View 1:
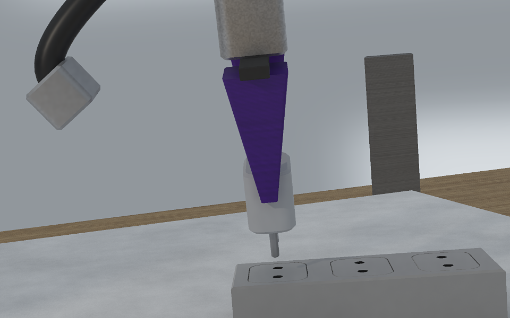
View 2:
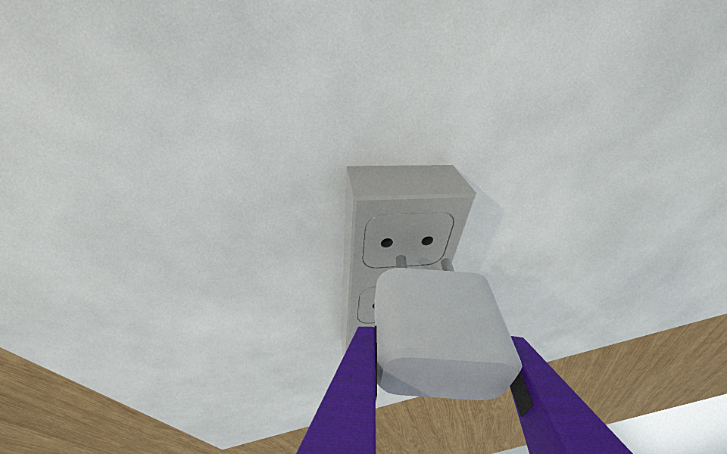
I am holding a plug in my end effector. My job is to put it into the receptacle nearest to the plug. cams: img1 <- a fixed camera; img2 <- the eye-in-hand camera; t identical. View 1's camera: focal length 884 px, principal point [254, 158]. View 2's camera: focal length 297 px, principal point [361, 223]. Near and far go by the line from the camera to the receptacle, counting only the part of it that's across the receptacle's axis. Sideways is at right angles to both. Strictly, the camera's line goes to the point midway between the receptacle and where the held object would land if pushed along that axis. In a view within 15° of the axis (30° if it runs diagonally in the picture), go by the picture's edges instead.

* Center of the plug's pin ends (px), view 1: [275, 249]
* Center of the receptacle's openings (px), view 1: [277, 272]
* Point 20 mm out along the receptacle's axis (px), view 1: [275, 236]
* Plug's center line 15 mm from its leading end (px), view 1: [272, 223]
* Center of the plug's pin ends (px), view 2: [423, 259]
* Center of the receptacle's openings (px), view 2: [407, 241]
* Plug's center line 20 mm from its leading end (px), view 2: [430, 297]
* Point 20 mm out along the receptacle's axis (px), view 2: [420, 275]
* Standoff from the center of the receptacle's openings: 12 mm
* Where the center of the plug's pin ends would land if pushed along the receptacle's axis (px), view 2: [415, 240]
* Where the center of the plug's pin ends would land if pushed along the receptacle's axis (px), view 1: [276, 270]
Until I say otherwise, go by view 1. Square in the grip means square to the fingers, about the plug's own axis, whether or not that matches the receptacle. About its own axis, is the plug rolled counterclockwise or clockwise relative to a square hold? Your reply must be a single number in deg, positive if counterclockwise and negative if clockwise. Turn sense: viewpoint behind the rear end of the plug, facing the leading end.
0
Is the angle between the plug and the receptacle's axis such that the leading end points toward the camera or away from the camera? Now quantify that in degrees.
Away, 10 deg
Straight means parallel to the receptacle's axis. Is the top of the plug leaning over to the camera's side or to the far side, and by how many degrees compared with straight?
To the camera's side, 10 degrees.
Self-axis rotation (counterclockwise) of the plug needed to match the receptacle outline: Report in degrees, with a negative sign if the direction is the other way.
0
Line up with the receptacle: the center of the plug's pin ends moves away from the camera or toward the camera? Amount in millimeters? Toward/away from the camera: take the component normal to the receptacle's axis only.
Toward, 4 mm
